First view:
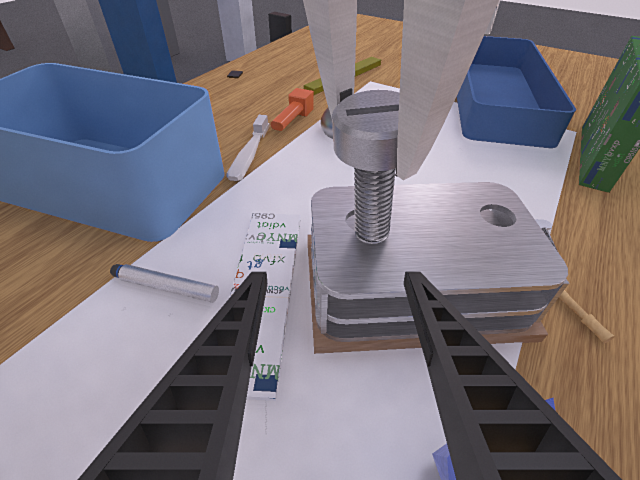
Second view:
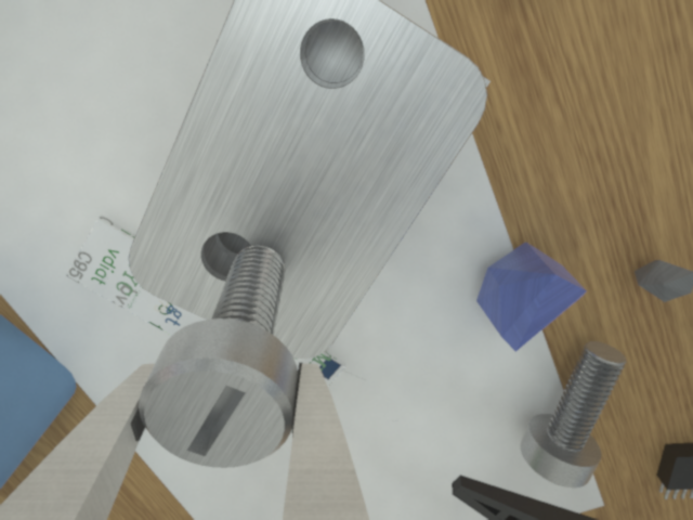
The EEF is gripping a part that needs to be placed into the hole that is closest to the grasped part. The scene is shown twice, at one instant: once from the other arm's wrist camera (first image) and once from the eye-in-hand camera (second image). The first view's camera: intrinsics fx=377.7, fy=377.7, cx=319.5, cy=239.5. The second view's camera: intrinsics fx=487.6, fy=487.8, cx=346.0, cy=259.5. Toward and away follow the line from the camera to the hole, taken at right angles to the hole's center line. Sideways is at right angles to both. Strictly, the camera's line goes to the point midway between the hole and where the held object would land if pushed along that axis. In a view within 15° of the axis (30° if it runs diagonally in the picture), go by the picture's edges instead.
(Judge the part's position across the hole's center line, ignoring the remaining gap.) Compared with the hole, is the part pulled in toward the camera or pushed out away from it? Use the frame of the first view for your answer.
Pulled in

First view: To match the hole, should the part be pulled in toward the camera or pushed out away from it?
Pushed out
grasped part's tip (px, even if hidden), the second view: (259, 267)
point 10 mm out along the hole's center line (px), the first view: (364, 206)
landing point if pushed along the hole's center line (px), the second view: (260, 265)
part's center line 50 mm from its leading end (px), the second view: (234, 356)

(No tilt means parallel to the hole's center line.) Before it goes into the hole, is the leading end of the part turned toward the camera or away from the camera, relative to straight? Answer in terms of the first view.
away

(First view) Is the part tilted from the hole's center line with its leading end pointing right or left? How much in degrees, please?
right, 4°
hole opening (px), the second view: (228, 257)
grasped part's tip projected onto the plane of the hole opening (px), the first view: (371, 234)
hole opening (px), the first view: (363, 220)
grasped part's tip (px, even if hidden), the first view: (371, 231)

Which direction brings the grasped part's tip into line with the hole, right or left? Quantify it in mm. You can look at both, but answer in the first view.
left, 6 mm

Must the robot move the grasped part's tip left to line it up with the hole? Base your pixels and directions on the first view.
yes
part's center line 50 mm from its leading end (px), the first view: (375, 157)
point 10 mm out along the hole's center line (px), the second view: (222, 268)
